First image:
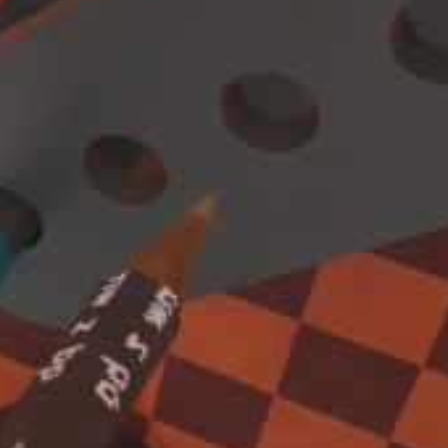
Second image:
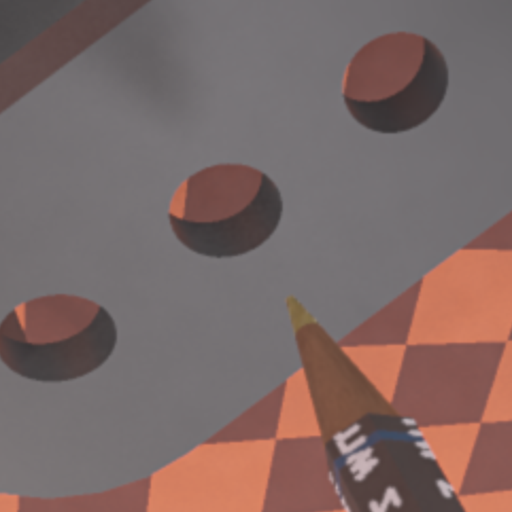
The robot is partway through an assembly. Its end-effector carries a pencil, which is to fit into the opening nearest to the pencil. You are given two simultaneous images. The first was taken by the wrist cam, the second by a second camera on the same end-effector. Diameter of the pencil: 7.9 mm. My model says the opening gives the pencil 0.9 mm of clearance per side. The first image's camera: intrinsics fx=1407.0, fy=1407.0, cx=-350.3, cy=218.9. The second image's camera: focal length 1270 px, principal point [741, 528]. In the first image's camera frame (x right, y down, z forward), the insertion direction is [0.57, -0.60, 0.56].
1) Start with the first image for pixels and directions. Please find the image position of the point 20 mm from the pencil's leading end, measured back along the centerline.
[130, 320]
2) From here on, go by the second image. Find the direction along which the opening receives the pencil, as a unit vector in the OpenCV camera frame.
[-0.52, -0.69, 0.51]
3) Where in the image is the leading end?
[290, 299]
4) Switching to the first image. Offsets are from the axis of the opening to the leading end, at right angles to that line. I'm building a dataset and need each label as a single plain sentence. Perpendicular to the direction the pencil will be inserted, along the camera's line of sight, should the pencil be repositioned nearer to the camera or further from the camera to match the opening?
It should be repositioned nearer to the camera.
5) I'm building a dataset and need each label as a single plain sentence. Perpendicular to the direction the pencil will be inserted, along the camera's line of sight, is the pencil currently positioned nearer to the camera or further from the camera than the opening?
It is positioned further from the camera.
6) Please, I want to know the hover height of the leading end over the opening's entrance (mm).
14.2
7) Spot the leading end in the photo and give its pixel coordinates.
[211, 198]
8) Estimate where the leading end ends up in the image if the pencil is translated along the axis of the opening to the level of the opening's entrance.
[259, 116]
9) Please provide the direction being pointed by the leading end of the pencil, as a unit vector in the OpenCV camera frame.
[0.59, -0.55, 0.59]
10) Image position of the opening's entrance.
[268, 112]
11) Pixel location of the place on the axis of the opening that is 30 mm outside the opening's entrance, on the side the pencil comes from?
[160, 297]
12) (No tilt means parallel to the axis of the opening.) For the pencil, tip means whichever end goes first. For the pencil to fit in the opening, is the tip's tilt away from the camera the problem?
Yes
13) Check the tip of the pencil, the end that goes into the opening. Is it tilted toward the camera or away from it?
Away from it
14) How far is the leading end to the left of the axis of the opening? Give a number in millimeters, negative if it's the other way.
0.5
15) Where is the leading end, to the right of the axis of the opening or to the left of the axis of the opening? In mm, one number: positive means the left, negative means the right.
0.5
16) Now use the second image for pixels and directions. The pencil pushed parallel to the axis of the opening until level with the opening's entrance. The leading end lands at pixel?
[236, 203]
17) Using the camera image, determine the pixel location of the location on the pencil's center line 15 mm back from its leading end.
[357, 423]
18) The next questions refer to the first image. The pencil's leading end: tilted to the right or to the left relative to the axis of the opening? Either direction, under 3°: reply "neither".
neither
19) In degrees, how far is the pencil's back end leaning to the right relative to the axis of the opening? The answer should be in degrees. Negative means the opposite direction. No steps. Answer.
-2
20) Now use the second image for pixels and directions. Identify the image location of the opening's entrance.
[227, 211]
